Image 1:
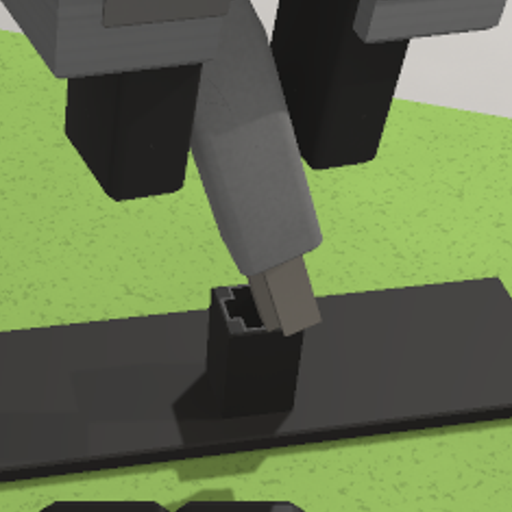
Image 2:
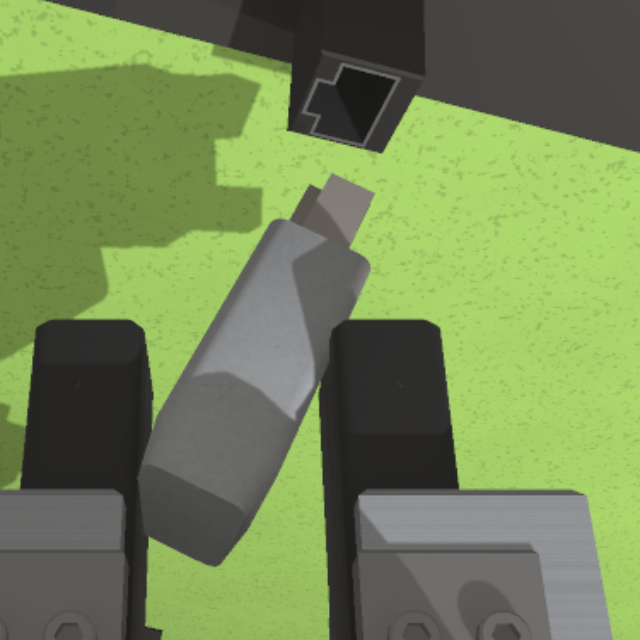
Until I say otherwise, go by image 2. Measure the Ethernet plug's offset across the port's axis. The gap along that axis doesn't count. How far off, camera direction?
12.6 mm too far from the camera.
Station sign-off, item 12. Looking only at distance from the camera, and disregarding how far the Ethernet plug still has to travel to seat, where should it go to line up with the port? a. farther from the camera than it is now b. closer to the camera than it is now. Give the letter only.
b
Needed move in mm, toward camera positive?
12.6 mm
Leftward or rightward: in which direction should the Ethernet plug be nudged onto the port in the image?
Rightward
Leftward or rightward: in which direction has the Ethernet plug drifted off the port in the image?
Leftward
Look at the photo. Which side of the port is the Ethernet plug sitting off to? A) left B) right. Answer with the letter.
A
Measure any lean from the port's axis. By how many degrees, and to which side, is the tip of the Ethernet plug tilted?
16.1° to the right
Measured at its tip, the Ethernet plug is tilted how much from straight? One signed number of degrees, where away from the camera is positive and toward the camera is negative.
+12.7°
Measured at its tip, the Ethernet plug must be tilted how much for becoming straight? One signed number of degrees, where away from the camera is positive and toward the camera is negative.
-12.7°
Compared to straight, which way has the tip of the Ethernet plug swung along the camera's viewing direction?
Away from the camera
